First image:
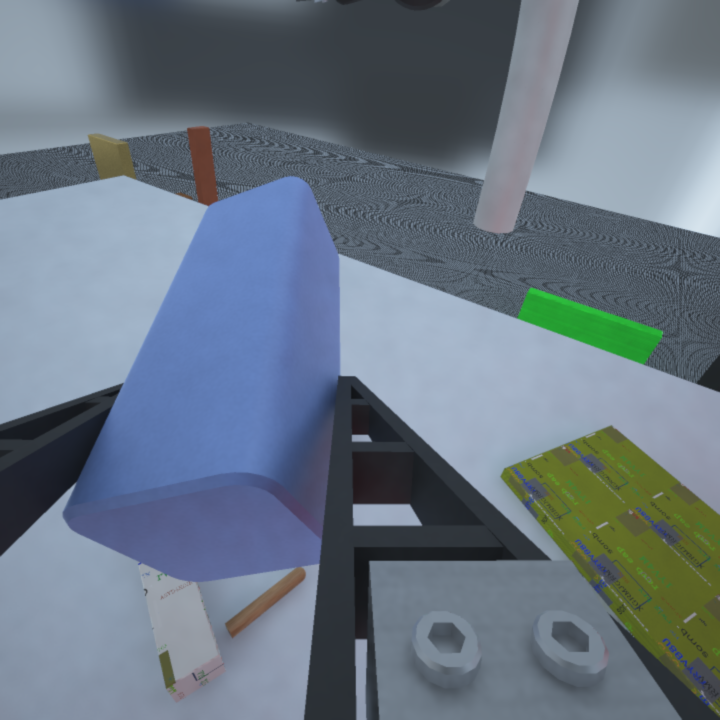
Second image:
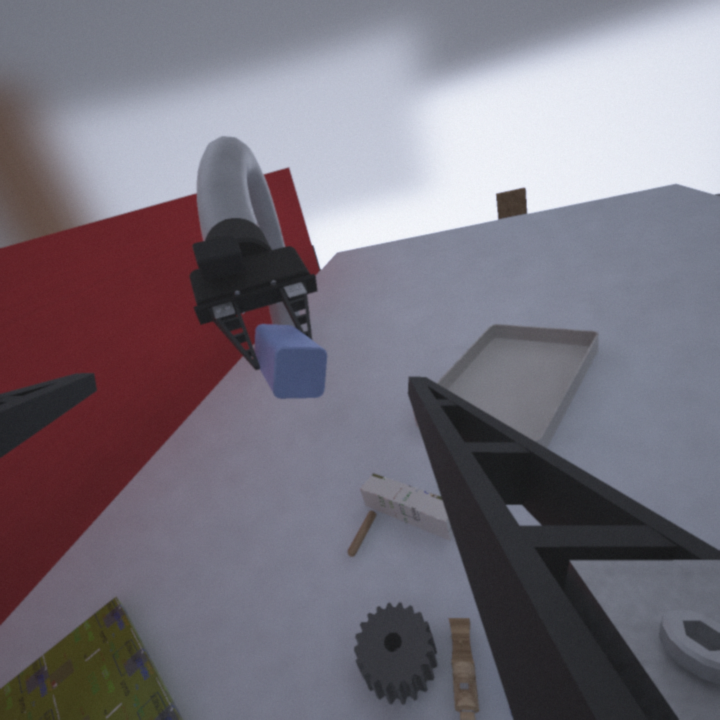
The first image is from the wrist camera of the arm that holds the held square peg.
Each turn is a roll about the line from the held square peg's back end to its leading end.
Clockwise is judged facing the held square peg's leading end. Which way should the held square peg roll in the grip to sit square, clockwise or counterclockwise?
Counterclockwise
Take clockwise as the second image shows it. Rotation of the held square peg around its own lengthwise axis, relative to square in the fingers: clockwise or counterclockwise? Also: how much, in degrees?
Clockwise, 20°
